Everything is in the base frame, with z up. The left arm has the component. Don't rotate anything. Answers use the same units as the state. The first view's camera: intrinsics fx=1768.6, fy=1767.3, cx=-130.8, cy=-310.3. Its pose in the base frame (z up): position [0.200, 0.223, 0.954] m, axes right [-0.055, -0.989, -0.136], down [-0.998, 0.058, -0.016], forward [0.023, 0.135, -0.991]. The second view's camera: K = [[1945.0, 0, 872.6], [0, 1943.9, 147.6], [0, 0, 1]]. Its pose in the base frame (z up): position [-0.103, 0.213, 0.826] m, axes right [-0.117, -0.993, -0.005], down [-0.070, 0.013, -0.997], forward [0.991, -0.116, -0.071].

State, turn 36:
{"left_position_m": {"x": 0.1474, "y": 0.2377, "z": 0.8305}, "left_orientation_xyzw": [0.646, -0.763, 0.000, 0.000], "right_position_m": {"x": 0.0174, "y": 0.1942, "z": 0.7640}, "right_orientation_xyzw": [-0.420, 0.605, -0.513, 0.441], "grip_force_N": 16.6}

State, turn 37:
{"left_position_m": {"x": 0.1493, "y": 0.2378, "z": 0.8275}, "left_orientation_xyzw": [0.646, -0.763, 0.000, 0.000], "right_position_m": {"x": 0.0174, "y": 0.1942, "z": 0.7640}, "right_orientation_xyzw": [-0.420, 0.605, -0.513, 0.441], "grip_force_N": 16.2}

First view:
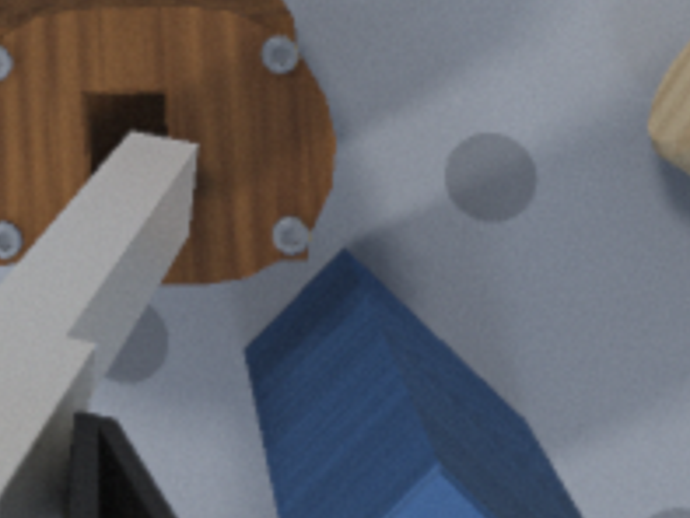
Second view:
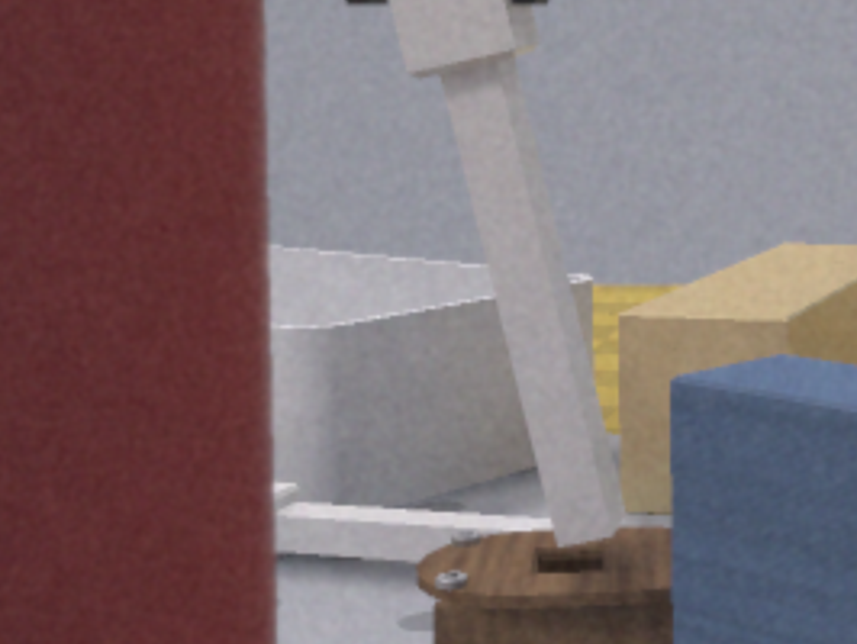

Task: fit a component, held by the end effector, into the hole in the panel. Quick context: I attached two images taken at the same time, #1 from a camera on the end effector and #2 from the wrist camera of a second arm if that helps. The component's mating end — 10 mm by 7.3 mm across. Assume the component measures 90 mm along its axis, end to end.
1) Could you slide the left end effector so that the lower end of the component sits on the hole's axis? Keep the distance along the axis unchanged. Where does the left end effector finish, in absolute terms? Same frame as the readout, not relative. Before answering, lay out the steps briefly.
Now at {"x": 0.1493, "y": 0.2378, "z": 0.8275}
Move by {"x": 0.0029, "y": 0.0031, "z": 0.0000}
x: 0.1493 + 0.0029 = 0.1522
y: 0.2378 + 0.0031 = 0.2409
z: 0.8275 + 0.0000 = 0.8275
Final answer: {"x": 0.1522, "y": 0.2409, "z": 0.8275}
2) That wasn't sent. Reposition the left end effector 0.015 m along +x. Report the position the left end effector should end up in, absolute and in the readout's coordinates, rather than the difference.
{"x": 0.1643, "y": 0.2378, "z": 0.8275}
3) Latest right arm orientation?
[-0.420, 0.605, -0.513, 0.441]
